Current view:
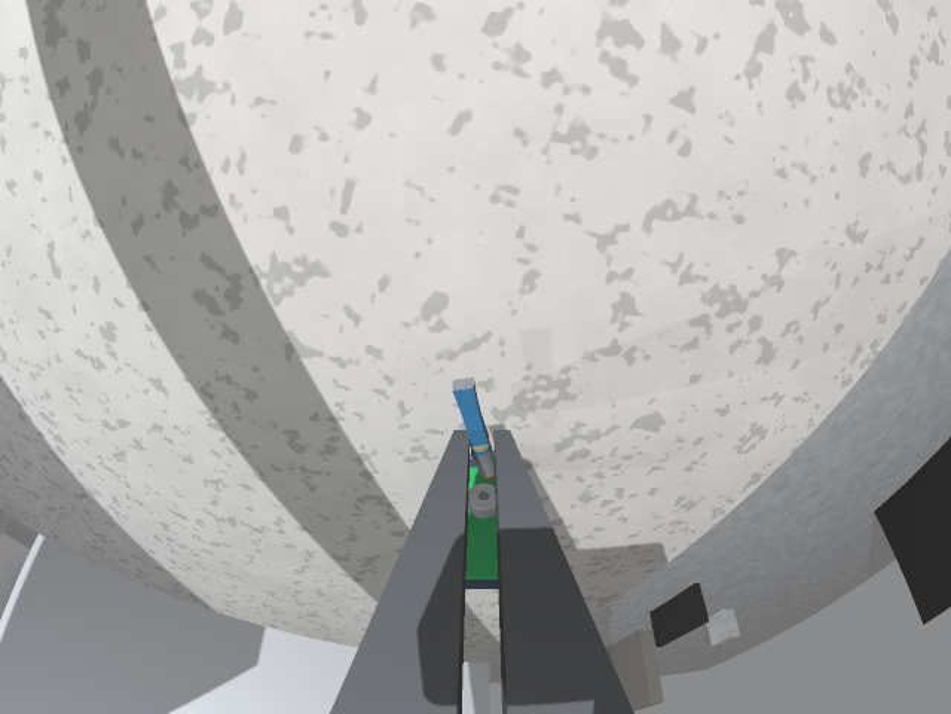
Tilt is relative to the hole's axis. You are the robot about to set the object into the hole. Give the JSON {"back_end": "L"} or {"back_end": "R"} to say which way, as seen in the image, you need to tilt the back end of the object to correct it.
{"back_end": "R"}
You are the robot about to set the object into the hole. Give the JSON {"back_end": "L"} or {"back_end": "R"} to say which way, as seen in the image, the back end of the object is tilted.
{"back_end": "L"}
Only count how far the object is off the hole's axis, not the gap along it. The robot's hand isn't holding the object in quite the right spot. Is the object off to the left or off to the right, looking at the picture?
It's off to the right.
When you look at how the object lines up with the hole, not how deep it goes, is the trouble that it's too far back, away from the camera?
Yes
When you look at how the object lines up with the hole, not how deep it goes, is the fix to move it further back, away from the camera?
No
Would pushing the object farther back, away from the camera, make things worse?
Yes
